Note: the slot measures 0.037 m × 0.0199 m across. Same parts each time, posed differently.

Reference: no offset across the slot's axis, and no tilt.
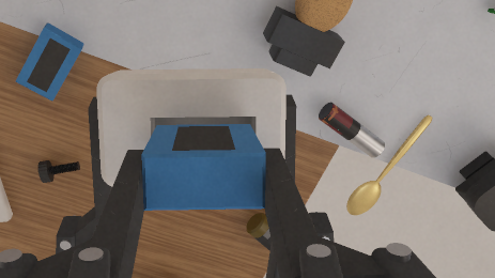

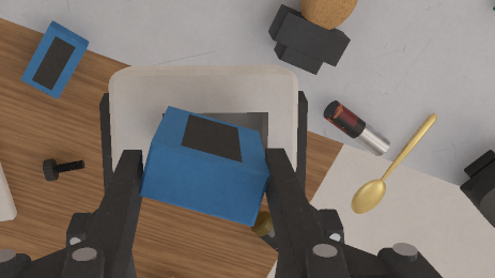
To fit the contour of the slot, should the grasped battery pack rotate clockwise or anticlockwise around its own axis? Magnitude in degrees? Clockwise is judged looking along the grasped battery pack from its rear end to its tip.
17° anticlockwise
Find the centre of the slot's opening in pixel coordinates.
[215, 141]

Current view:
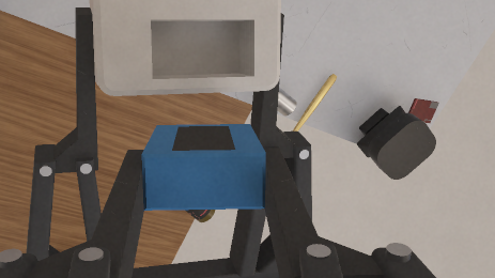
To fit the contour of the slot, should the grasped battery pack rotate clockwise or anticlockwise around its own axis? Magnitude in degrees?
0°
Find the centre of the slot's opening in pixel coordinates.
[204, 49]

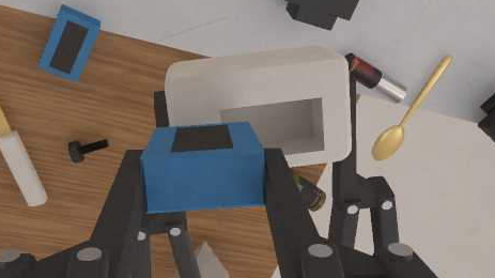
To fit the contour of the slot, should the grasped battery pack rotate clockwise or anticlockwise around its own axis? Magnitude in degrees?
3° anticlockwise
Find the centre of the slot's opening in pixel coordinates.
[272, 130]

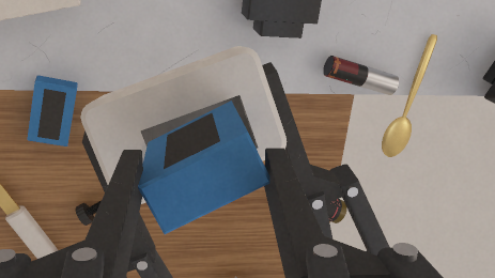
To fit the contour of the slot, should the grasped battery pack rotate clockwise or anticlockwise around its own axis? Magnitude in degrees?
7° clockwise
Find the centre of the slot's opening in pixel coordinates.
[199, 139]

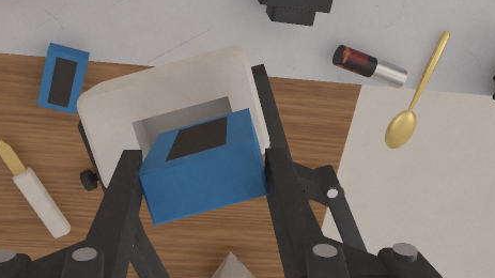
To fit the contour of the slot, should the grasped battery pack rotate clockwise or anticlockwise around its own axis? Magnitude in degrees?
1° clockwise
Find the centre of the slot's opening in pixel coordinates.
[187, 134]

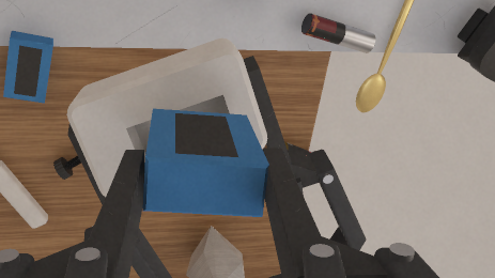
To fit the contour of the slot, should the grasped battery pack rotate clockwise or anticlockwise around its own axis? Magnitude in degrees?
24° anticlockwise
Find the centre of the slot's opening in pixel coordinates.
[183, 136]

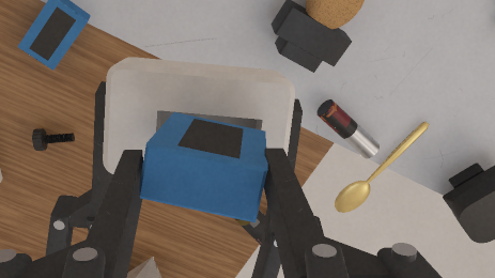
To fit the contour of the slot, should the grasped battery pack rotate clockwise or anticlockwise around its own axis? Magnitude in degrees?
6° anticlockwise
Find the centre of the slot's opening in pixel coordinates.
[207, 142]
